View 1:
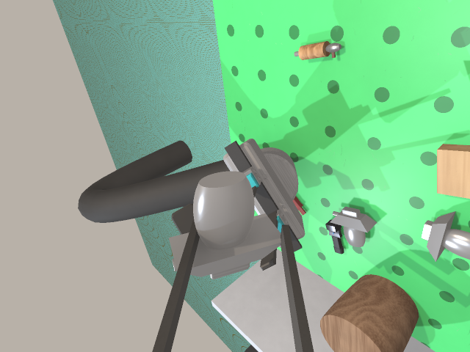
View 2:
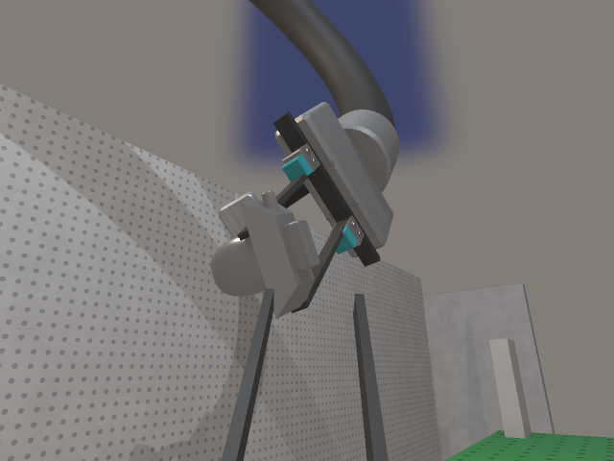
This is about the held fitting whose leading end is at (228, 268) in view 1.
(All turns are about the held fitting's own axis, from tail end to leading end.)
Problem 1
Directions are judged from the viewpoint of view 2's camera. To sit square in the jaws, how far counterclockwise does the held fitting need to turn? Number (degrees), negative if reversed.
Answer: 22.6
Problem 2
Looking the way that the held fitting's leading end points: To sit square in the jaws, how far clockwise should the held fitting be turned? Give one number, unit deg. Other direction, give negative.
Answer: 22.6
